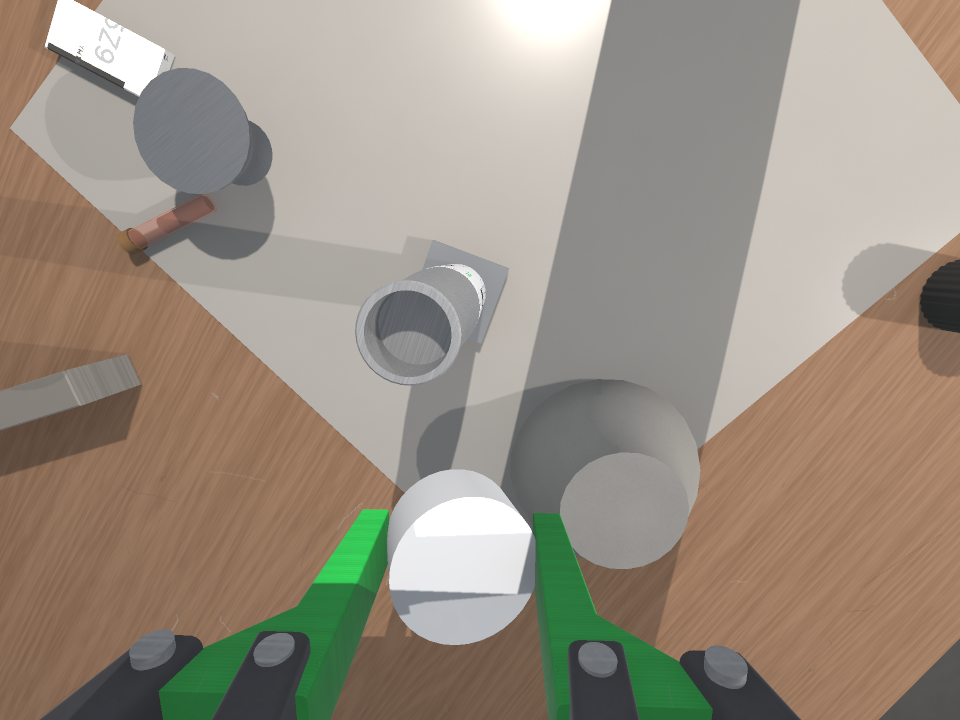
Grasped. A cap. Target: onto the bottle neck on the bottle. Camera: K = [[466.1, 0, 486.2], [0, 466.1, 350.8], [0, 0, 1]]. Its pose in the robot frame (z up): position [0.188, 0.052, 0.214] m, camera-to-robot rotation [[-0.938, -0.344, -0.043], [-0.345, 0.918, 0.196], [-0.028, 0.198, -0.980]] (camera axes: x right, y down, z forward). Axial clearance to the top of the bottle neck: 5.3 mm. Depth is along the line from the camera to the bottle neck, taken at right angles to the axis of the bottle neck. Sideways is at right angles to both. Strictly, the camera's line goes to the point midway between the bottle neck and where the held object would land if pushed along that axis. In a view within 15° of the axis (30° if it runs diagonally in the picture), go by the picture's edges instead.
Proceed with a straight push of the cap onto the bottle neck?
No. Swing the cap's rear end 11 degrees left and 13 degrees farther from the camera, pivoting on its leading end. Move the cap 23.5 mm left and 34.9 mm closer to the camera. Then push it straight on.
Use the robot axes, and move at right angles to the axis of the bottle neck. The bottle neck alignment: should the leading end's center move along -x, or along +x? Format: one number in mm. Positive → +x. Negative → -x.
22.7
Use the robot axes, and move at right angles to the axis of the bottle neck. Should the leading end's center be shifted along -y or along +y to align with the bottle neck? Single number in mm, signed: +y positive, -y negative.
-35.4
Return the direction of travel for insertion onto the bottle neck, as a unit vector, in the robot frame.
[0.00, 0.00, -1.00]
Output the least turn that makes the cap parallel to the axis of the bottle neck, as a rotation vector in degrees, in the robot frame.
[-12, 12, 0]
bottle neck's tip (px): (407, 334)
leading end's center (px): (452, 531)
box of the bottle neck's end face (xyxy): [356, 282, 458, 384]
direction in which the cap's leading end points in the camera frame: [-0.24, -0.07, 0.97]
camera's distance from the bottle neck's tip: 9.6 cm
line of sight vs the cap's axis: 27 degrees
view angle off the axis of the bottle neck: 15 degrees
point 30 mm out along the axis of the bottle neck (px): (366, 369)
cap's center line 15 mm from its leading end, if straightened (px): (443, 580)
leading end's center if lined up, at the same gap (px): (402, 338)
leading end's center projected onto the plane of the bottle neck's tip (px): (454, 518)
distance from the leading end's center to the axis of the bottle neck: 42.0 mm
